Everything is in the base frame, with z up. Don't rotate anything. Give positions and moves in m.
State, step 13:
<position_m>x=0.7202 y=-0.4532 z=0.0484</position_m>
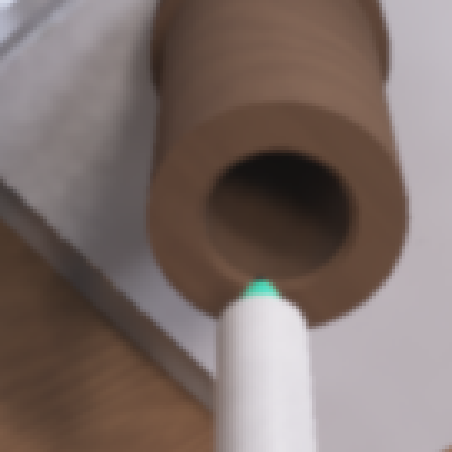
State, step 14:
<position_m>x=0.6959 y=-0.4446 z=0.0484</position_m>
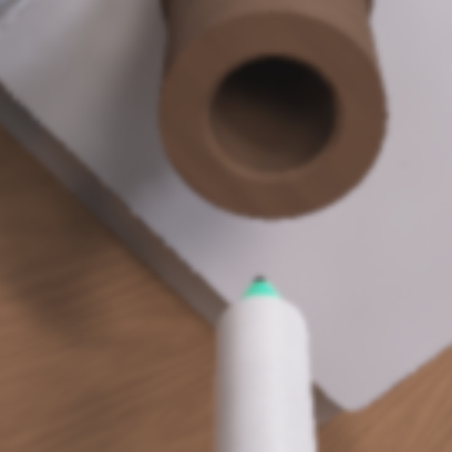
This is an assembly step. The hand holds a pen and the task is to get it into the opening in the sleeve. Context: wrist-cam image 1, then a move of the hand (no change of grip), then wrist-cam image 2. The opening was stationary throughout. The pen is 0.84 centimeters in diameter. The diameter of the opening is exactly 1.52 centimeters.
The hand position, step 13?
x=0.7202 y=-0.4532 z=0.0484
